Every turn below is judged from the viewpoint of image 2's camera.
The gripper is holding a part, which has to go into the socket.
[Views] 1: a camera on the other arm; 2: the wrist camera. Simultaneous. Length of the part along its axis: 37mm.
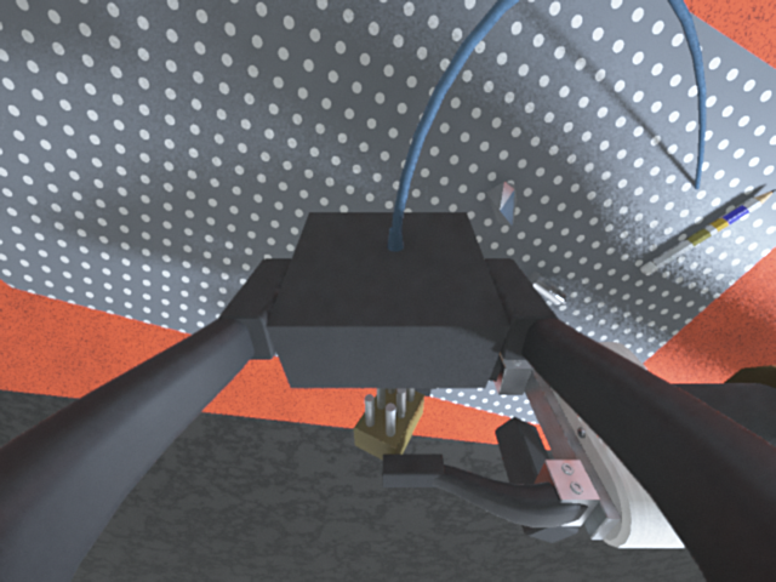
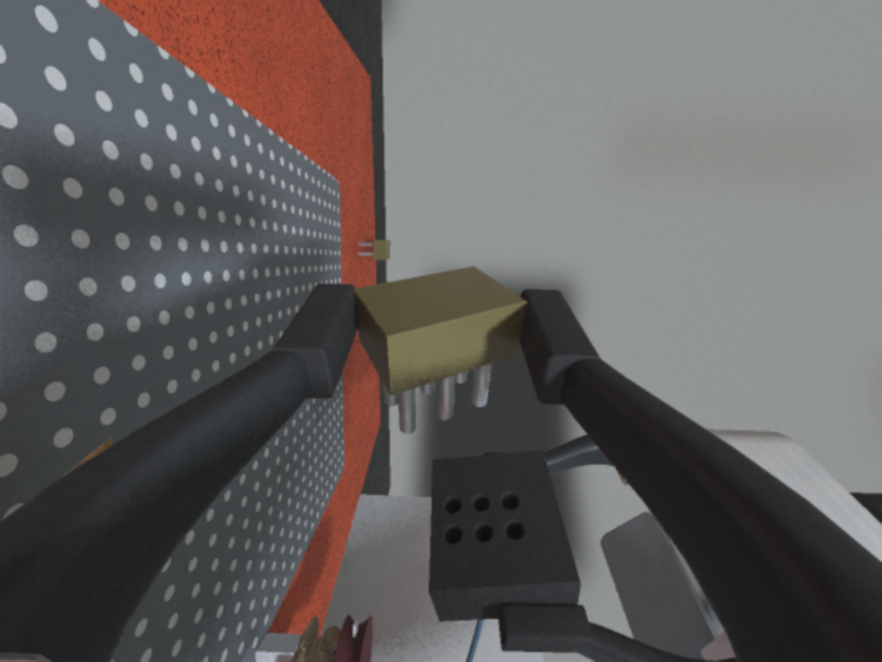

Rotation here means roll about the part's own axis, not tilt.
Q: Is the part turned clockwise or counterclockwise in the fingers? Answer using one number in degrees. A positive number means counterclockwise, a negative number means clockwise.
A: 28
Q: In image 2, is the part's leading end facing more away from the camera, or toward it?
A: away
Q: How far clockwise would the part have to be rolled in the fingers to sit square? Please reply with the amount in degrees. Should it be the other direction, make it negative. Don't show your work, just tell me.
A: 28
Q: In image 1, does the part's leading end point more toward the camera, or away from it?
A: toward
